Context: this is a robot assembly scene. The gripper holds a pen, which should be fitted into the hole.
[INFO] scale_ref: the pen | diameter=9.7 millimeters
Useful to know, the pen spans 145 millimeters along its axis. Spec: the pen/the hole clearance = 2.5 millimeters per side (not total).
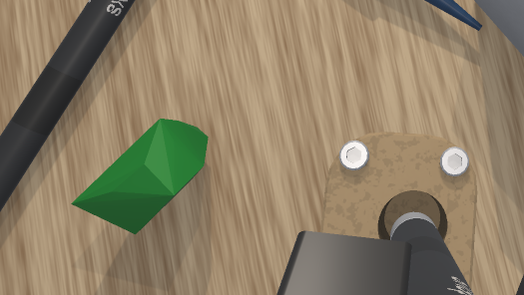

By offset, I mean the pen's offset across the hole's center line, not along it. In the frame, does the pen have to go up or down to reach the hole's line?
It has to go up in the frame.

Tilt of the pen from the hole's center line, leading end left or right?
Left

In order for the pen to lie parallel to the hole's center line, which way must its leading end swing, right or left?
Right

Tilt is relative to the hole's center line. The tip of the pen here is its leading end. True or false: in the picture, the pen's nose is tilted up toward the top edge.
True

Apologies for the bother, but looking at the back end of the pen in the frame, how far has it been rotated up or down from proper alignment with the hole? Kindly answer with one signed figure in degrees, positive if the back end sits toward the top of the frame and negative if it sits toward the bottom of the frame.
-3°

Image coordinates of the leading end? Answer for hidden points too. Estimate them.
[413, 235]

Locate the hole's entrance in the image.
[412, 225]

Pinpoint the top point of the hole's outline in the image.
[413, 190]

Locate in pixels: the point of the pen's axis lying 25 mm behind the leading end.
[417, 251]

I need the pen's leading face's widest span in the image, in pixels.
38

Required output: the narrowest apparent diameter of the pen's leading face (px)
36

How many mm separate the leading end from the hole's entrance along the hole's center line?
Unclear from nearly end-on: probably 0 to 17 mm. A look from the side would settle it.

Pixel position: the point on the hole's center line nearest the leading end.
[412, 226]

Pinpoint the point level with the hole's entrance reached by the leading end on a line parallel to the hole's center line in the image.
[413, 234]

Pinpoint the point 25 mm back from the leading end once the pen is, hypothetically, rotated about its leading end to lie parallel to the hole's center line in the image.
[414, 244]
